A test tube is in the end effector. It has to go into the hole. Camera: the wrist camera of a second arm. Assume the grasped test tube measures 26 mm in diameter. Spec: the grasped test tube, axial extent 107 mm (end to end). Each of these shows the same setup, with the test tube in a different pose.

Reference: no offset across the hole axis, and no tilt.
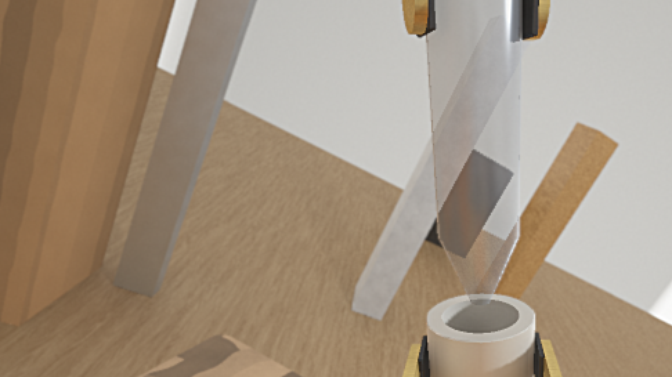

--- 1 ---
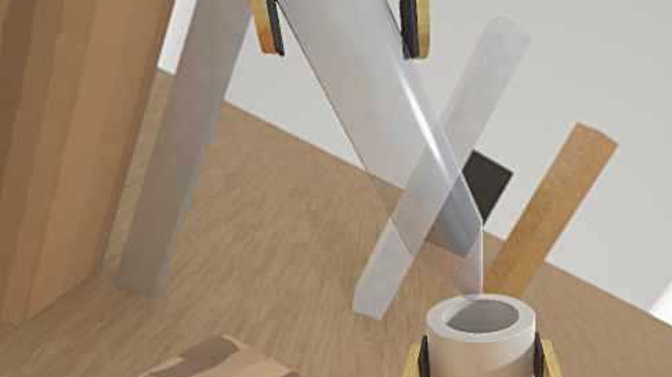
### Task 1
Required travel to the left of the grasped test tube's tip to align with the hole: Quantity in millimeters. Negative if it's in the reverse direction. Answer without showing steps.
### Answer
-2.1

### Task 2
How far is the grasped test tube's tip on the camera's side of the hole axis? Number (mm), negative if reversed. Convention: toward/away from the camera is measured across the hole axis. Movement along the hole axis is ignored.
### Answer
-3.8

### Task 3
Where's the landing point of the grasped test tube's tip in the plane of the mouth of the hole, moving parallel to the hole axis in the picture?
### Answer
[474, 310]

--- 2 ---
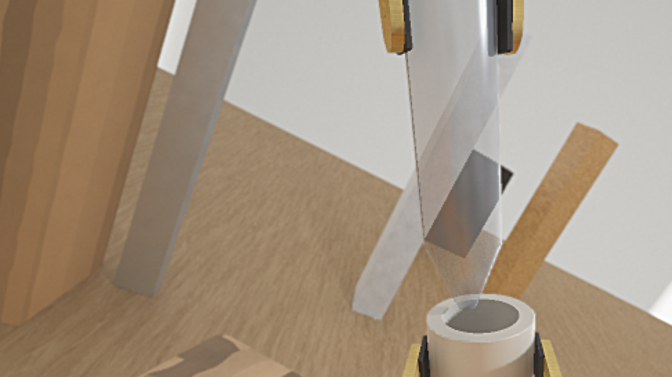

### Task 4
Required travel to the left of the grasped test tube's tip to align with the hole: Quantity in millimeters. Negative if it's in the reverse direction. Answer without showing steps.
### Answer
-4.7

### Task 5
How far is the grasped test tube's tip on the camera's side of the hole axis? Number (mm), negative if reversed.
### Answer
-4.3

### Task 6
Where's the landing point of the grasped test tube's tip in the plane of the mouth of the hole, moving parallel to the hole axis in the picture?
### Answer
[467, 310]

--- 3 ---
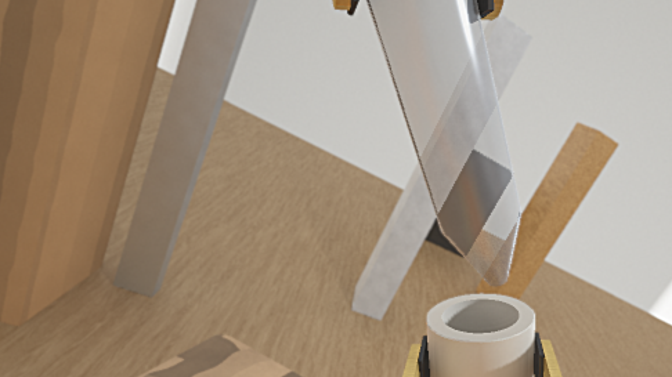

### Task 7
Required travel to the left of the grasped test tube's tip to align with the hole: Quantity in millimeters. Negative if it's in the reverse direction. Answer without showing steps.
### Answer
6.0

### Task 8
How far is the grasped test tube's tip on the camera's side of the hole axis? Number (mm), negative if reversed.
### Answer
-1.8

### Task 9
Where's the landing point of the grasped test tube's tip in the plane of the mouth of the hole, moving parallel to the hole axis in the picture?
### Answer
[498, 312]
